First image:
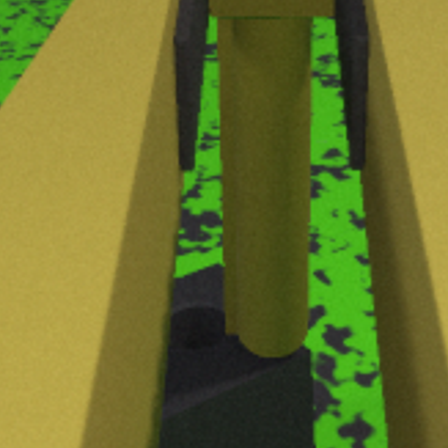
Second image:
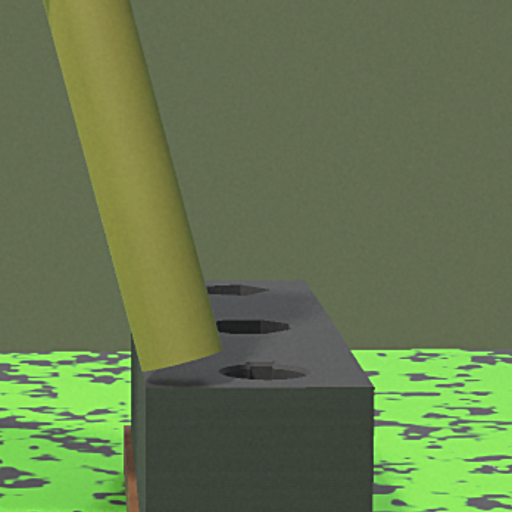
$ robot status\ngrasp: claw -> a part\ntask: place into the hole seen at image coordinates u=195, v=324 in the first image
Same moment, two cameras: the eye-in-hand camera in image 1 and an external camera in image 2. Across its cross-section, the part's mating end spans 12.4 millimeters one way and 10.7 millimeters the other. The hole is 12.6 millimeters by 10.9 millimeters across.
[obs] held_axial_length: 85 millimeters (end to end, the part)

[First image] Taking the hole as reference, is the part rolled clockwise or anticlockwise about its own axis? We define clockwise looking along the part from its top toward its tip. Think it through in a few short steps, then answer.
Across its tip, its midline runs from [231, 326] to [314, 325]
Matched to the hole, that would run from [237, 345] to [307, 306]
So it's rolled about 32° clockwise
Final answer: clockwise

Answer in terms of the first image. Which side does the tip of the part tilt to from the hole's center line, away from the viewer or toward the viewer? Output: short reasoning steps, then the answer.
If it were straight, the part would be seen about 56° from end-on
It's seen about 40° from end-on
Its top leans 56 - 40 = 16° toward the viewer, so its tip points away from the viewer
Final answer: away

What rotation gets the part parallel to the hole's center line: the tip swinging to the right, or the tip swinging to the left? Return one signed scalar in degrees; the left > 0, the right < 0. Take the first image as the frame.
-1

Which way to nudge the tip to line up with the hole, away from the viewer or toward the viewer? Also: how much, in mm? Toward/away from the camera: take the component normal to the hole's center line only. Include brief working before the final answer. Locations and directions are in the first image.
The first image: tip at [272, 325], hole at [195, 324]
The second image: tip at [182, 360], hole at [264, 371]
Let g be the gap along the axis, d the offset away from the first image's camera, and s the offset to the right in the first image
s ≈ 11.7 mm
In the first image it looks -1.3 mm out along the axis: 0.84 g + 0.55 d - 0.02 s = -1.3
In the second image it looks -10.4 mm across the axis (right is positive): 0.92 d - 0.4 s = -10.4
Solving: g = 2.8 mm, d = -6.2 mm
Final answer: away, 6.2 mm
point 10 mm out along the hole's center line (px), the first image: [192, 263]
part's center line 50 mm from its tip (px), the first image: [271, 45]
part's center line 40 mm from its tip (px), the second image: [101, 56]
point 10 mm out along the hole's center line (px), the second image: [265, 296]
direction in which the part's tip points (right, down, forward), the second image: [0.26, 0.97, 0.02]
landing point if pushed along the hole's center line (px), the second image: [182, 382]
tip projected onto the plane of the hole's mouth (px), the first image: [273, 343]
